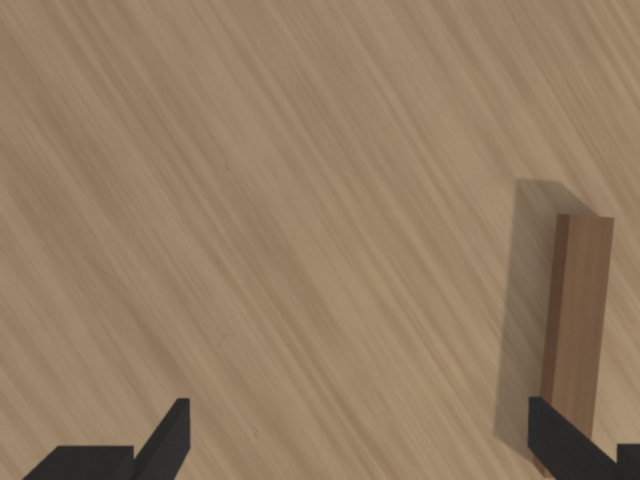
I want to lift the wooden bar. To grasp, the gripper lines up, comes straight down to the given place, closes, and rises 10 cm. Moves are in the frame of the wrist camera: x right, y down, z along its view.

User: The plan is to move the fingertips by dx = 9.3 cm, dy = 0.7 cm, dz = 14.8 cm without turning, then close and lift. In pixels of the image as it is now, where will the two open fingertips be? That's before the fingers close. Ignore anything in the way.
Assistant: (443, 343) and (606, 343)

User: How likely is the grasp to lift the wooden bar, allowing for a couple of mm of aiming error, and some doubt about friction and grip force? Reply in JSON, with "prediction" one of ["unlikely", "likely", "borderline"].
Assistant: {"prediction": "likely"}

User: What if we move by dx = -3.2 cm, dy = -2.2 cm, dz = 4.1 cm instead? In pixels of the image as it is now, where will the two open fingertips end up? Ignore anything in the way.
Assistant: (117, 310) and (377, 309)

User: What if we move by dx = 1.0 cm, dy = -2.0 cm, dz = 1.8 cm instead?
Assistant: (242, 330) and (539, 329)
